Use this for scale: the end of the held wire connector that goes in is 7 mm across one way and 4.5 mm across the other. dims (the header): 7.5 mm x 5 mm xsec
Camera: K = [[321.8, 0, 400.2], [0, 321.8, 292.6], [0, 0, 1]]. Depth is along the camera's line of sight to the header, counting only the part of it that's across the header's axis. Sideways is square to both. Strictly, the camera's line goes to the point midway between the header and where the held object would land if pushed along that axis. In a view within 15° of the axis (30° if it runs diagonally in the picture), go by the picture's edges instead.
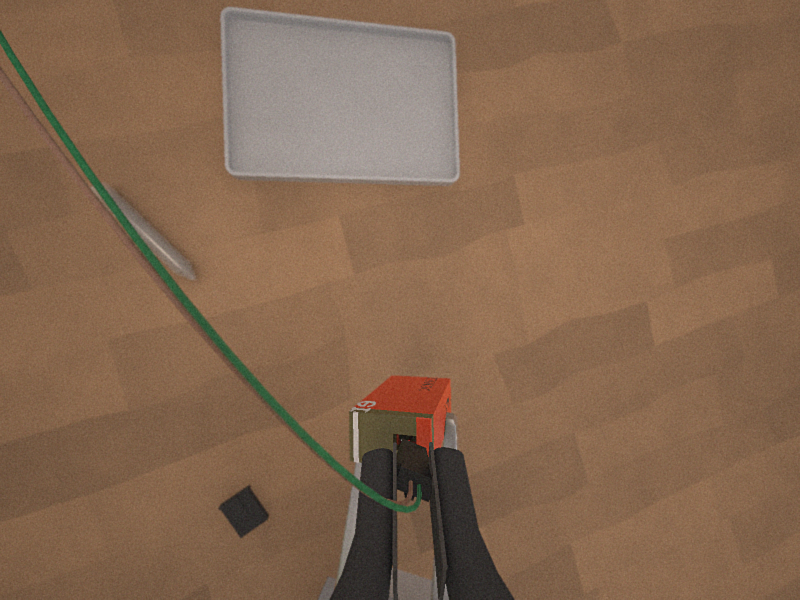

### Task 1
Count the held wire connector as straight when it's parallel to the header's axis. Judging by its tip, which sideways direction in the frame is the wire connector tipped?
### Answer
Left

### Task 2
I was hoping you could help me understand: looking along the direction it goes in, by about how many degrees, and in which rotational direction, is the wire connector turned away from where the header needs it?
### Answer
23° clockwise

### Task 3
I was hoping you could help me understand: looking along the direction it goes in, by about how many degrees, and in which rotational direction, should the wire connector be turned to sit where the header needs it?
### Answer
23° counterclockwise

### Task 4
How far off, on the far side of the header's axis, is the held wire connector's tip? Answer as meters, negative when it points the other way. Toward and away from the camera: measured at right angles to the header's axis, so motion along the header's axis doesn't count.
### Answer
-0.0041

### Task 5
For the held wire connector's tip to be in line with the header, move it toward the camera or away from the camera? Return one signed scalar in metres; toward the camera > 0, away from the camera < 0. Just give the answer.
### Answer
-0.0041

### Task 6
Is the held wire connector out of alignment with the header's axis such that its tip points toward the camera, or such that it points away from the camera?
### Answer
Away

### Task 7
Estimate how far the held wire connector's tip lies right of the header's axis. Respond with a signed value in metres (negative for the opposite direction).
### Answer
0.0027

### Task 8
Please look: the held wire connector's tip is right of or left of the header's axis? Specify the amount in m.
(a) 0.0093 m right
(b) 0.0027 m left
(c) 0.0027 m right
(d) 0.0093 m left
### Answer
c

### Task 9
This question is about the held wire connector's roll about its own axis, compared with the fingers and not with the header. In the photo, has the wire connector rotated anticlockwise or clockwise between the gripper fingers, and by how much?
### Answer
It has rotated 23° clockwise between the fingers.

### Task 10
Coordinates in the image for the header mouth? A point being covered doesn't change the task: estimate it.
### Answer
(404, 443)

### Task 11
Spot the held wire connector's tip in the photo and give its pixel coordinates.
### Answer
(411, 450)

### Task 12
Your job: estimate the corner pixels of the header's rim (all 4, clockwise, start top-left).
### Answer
(392, 433), (416, 436), (416, 452), (393, 449)

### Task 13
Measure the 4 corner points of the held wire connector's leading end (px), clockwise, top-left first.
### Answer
(402, 437), (426, 447), (420, 463), (396, 453)

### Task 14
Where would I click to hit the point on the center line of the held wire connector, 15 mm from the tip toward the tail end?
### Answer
(414, 478)

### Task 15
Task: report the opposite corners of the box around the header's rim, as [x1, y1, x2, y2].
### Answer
[392, 433, 416, 452]

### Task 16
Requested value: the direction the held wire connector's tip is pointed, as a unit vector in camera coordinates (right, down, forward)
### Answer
[-0.01, 0.05, 1.00]

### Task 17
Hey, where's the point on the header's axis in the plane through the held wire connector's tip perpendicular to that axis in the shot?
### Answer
(396, 457)

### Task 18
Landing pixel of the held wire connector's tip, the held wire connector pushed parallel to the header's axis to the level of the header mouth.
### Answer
(418, 436)
